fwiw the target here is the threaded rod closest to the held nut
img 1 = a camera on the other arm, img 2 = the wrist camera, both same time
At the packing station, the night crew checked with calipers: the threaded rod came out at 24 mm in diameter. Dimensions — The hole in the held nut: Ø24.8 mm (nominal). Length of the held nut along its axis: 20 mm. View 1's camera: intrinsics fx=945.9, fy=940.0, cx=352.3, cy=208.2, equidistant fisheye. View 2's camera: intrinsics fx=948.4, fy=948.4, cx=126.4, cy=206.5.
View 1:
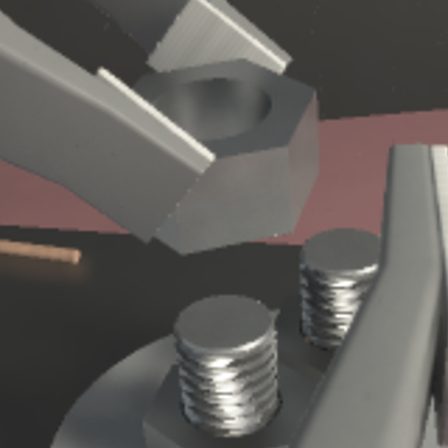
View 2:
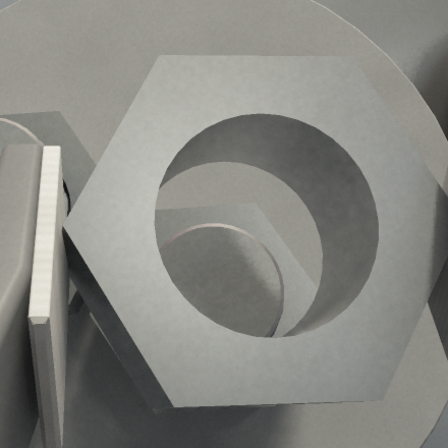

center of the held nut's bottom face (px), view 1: [218, 191]
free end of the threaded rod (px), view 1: [224, 321]
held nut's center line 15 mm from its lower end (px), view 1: [211, 130]
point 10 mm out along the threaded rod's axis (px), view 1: [221, 284]
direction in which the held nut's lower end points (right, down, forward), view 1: [0.01, 0.81, 0.59]
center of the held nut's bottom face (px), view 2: [229, 254]
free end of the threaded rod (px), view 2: [214, 291]
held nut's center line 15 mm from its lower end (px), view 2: [256, 232]
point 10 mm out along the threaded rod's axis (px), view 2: [218, 284]
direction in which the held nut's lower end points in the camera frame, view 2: [-0.10, 0.22, 0.97]
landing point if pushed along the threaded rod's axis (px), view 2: [213, 285]
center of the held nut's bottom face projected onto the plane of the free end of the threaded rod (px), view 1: [228, 321]

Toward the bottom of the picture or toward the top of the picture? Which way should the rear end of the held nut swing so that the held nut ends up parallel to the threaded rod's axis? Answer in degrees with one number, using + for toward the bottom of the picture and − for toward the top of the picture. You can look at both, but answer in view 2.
+0.9

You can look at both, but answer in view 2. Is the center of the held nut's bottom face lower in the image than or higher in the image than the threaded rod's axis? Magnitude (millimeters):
higher, 1.0 mm

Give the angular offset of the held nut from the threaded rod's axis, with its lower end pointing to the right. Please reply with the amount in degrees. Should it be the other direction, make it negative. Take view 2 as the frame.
-7.5
